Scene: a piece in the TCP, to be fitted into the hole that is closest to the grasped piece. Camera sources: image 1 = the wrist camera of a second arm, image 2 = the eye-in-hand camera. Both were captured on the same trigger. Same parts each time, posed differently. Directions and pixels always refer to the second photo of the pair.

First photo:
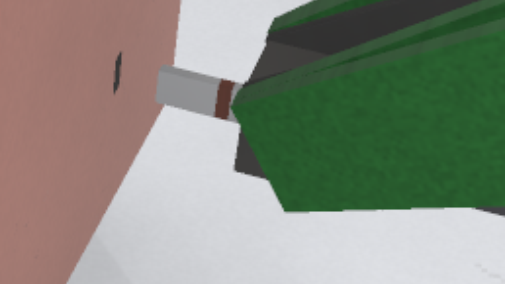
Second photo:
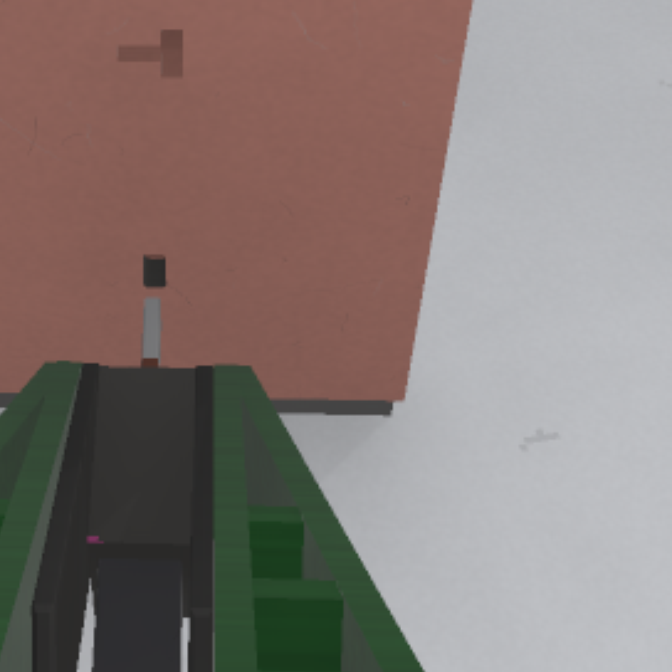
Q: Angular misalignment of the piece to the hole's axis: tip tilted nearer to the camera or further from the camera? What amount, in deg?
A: 0 degrees

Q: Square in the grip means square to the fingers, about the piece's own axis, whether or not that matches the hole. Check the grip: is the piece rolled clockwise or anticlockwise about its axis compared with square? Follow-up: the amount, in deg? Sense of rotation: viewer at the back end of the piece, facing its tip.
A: 0 degrees

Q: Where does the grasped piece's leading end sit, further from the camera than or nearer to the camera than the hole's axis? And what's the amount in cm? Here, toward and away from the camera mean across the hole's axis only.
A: 0.0 cm

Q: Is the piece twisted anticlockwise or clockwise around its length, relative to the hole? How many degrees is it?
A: 0 degrees
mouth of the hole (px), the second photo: (154, 271)
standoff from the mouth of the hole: 0.4 cm

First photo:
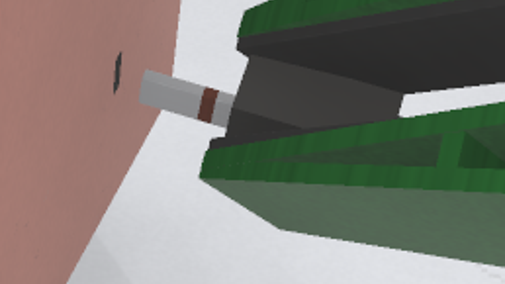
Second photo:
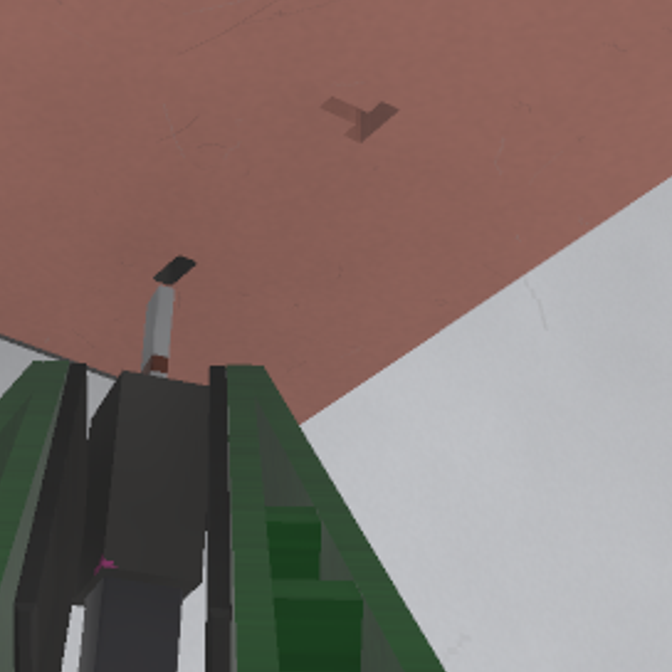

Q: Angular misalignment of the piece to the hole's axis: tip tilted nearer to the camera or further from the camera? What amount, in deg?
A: nearer, 6 degrees

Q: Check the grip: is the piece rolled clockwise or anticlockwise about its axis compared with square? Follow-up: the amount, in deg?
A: clockwise, 16 degrees

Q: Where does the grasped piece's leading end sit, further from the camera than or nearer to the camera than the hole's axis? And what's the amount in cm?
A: 0.0 cm

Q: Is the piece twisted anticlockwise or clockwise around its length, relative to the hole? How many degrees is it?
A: anticlockwise, 14 degrees
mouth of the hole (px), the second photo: (174, 270)
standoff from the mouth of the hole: 0.3 cm

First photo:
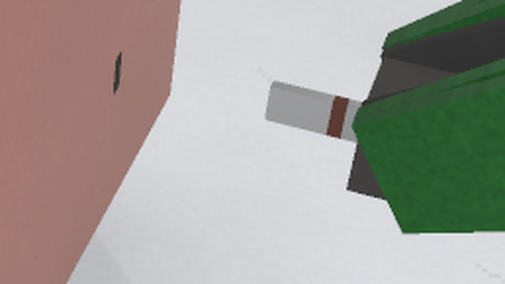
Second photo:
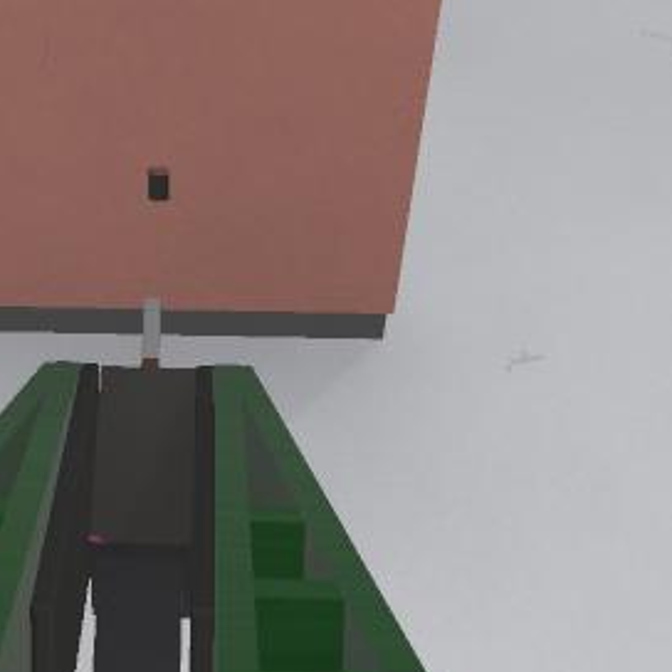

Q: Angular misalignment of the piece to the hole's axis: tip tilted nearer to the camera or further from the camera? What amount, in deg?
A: 0 degrees

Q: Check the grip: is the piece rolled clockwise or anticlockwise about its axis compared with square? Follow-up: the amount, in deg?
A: clockwise, 1 degree

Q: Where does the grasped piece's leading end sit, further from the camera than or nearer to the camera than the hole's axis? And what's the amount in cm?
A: nearer, 0.1 cm

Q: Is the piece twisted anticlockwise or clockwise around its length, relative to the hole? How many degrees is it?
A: clockwise, 1 degree
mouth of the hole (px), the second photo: (158, 184)
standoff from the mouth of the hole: 1.5 cm

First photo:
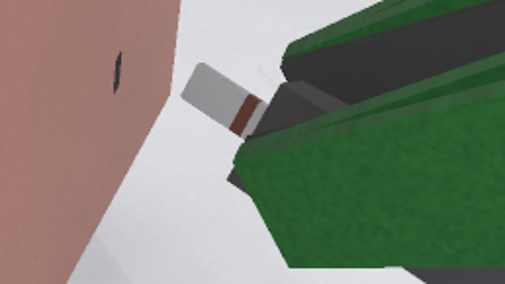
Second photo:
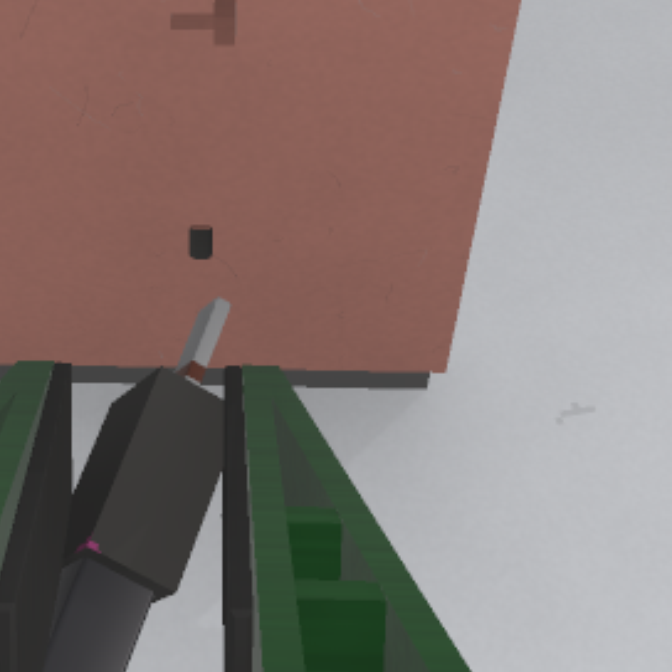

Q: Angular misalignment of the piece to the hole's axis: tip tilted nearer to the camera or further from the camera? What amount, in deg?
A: nearer, 9 degrees

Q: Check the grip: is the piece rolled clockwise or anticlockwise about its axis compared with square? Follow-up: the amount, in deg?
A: clockwise, 25 degrees

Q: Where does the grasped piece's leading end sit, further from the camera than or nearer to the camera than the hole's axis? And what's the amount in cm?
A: 0.0 cm

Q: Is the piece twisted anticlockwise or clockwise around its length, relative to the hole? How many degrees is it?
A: clockwise, 26 degrees
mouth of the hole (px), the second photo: (200, 242)
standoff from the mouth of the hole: 0.7 cm

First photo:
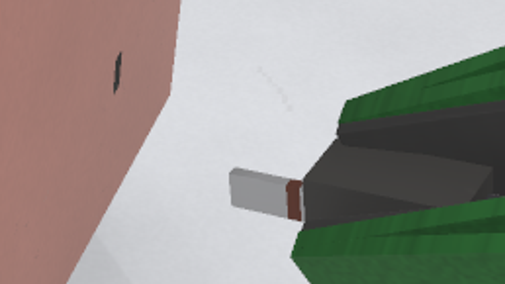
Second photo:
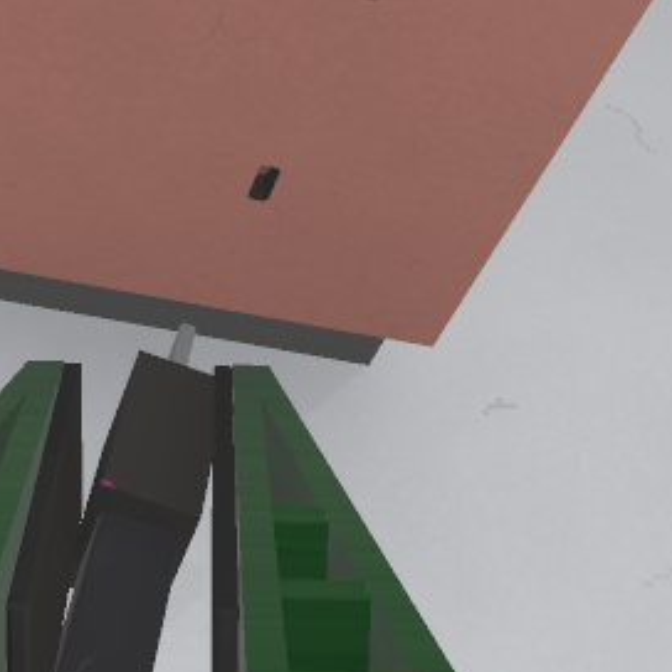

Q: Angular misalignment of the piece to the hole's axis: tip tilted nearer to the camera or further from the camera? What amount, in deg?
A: further, 15 degrees

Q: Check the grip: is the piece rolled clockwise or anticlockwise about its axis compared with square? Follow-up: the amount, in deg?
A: clockwise, 17 degrees

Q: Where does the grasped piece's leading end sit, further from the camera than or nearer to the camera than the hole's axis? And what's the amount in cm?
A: further, 0.4 cm

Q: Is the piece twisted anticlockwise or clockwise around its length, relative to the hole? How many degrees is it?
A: clockwise, 1 degree
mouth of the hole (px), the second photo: (263, 183)
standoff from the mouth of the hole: 1.4 cm
